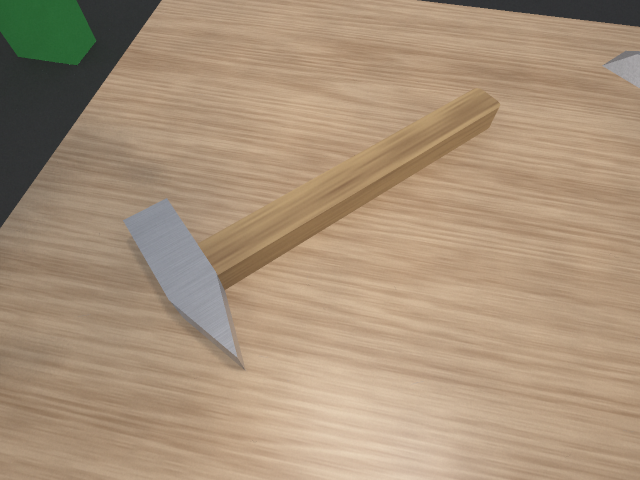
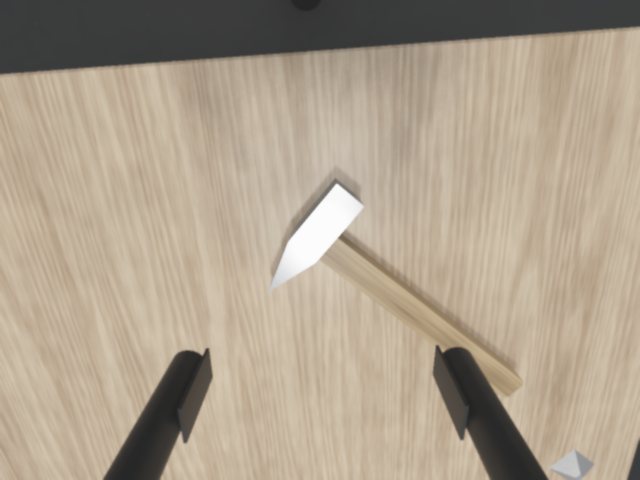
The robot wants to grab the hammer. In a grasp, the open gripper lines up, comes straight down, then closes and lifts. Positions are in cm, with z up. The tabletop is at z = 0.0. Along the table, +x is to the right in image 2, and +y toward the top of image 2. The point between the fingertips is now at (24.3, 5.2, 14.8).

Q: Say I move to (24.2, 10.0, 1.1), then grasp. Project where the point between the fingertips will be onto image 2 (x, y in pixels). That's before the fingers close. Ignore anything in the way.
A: (320, 172)

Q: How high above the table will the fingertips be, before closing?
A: 1.1 cm

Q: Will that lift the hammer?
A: No

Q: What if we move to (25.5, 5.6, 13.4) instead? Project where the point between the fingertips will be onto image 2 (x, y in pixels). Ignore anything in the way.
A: (352, 330)

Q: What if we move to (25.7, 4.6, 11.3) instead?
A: (353, 323)

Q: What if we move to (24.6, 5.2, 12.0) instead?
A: (328, 320)

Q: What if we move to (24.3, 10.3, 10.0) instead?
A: (321, 198)

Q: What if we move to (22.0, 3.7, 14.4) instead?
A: (266, 385)

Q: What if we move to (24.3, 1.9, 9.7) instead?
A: (321, 351)

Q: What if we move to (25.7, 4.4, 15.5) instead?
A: (360, 391)

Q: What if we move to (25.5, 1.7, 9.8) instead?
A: (344, 355)
